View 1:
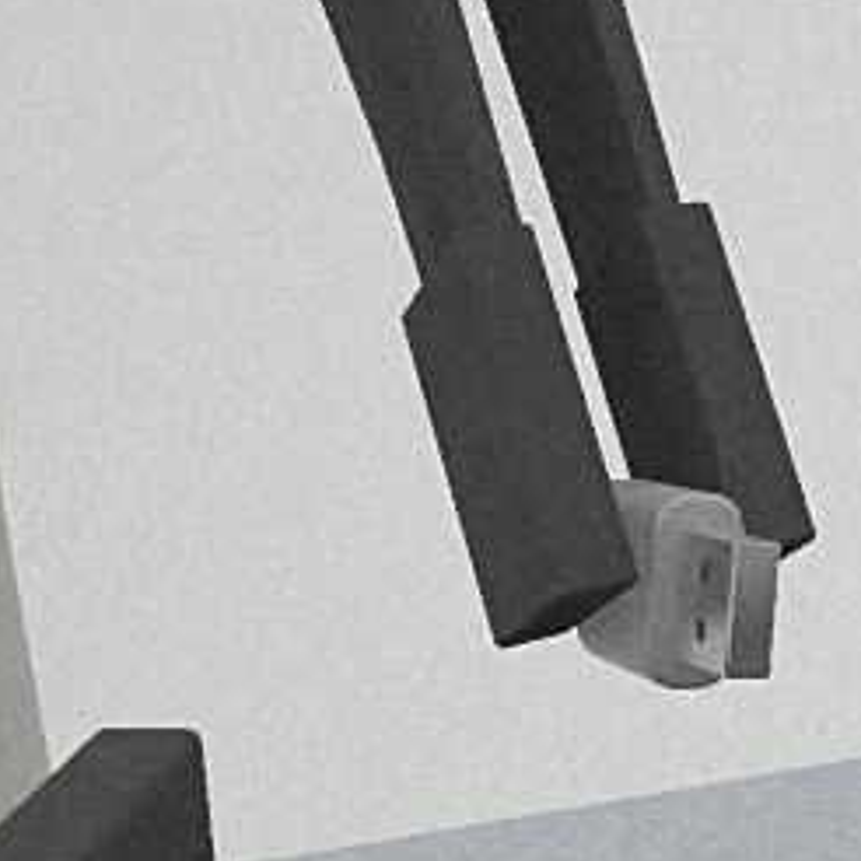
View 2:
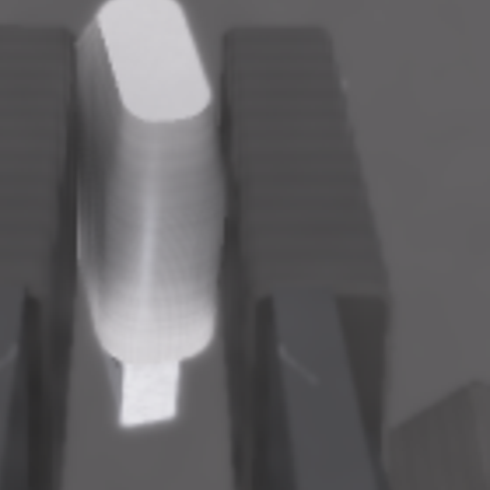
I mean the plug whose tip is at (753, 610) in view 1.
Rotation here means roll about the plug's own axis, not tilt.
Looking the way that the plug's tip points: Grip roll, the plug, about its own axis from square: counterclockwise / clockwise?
Counterclockwise
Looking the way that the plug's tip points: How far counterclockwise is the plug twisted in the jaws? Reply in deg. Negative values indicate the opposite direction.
13
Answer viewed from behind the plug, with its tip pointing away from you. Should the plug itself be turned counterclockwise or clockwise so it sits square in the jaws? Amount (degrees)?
13° clockwise
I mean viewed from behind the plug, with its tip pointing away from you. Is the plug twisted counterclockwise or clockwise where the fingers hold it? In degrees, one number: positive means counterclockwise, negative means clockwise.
13
